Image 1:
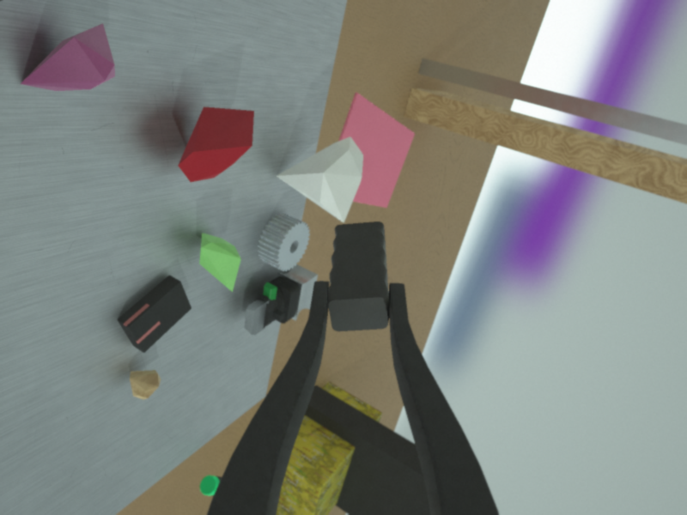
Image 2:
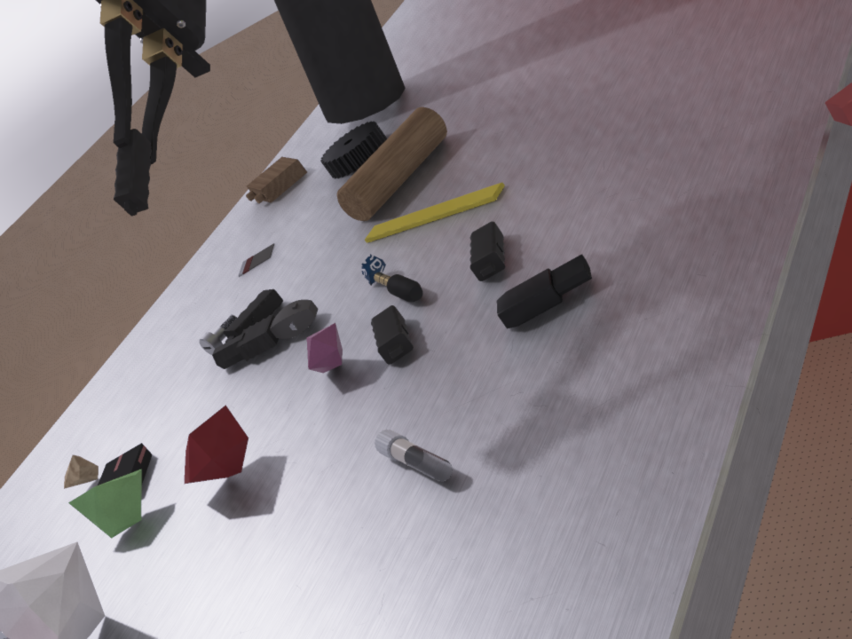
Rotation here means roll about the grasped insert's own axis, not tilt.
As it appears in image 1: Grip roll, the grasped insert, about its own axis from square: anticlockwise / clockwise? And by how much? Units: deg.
Anticlockwise, 7°
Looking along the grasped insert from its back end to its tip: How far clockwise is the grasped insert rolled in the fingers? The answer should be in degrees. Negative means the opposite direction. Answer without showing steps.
-7
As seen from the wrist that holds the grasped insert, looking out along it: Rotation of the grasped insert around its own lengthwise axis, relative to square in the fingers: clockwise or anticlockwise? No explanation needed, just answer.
Anticlockwise
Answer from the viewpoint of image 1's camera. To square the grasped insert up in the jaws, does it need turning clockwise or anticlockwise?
Clockwise
